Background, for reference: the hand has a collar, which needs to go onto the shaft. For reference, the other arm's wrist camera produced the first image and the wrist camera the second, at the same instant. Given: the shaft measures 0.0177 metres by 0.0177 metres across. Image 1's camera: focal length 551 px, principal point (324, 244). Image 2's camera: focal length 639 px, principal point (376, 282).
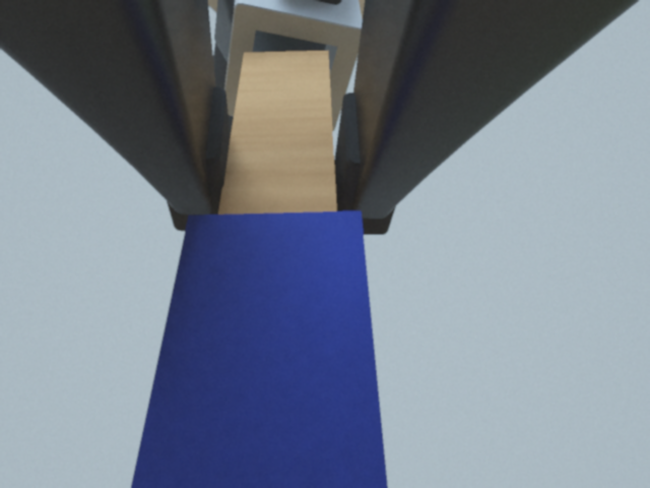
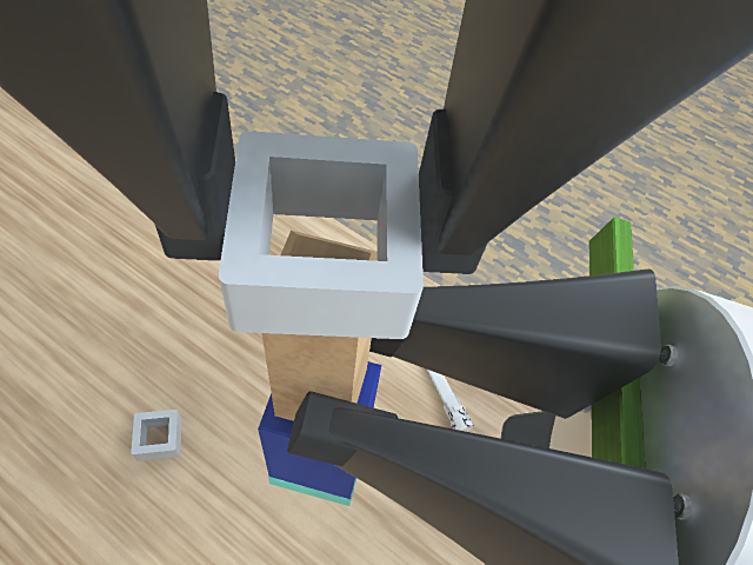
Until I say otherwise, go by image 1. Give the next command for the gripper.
Roll the collar 14 degrees clockwise, as seen from its tail end. Then guide it straight on.
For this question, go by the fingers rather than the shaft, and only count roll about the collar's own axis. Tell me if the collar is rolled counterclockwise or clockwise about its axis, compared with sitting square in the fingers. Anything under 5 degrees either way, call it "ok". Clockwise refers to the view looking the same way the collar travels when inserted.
ok
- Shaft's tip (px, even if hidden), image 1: (288, 84)
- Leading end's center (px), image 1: (289, 74)
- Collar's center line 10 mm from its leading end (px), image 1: (289, 52)
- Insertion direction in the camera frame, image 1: [0.02, 0.73, -0.68]
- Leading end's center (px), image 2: (323, 260)
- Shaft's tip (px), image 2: (323, 274)
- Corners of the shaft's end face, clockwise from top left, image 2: (297, 234), (371, 252), (350, 317), (272, 296)
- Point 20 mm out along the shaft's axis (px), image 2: (323, 199)
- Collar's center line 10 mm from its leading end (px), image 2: (325, 225)
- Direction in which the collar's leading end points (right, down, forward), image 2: [-0.10, 0.51, 0.85]
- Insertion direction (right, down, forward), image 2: [-0.08, 0.54, 0.84]
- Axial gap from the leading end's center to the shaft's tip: 4.0 mm
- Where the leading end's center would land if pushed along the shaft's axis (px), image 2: (323, 274)
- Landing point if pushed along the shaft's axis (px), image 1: (289, 84)
